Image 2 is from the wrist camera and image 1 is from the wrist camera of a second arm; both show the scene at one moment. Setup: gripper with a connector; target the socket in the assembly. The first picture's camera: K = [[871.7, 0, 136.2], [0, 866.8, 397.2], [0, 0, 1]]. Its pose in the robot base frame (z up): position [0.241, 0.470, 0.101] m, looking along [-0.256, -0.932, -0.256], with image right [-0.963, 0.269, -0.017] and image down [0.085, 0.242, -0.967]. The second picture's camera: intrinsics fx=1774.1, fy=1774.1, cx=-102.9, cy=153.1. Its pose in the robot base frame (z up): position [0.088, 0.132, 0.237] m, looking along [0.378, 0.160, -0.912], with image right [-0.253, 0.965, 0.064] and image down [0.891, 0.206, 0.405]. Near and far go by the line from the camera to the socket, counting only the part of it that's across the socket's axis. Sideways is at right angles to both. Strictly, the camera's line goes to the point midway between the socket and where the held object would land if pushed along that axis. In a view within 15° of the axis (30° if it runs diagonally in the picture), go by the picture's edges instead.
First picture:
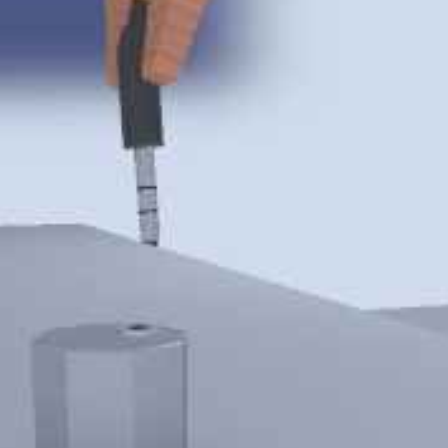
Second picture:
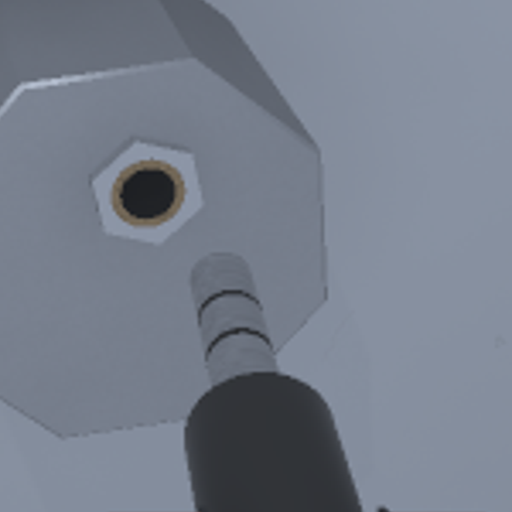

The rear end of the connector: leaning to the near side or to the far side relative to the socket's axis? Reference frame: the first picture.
Far side

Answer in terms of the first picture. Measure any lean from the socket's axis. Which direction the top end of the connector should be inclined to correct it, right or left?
It should be inclined to the right.

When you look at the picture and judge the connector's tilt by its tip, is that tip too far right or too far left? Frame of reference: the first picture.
The tip is too far right.

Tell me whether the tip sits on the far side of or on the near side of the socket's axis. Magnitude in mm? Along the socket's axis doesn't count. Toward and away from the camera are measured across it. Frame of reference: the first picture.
0.6 mm to the far side
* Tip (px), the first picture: [150, 241]
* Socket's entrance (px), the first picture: [138, 327]
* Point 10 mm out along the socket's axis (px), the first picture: [138, 297]
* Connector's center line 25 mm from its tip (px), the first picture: [144, 162]
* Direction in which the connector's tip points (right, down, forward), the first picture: [0.08, 0.98, 0.16]
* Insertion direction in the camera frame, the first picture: [0.02, 0.97, 0.26]
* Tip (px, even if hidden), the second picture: [219, 275]
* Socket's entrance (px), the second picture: [148, 193]
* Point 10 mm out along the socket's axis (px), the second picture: [165, 231]
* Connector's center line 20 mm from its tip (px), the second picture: [244, 376]
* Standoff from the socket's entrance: 28.2 mm
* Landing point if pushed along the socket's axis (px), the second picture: [164, 162]
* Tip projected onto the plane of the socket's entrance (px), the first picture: [151, 327]

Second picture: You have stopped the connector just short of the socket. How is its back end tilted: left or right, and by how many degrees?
Left, 6°

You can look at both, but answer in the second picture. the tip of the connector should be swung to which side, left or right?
left
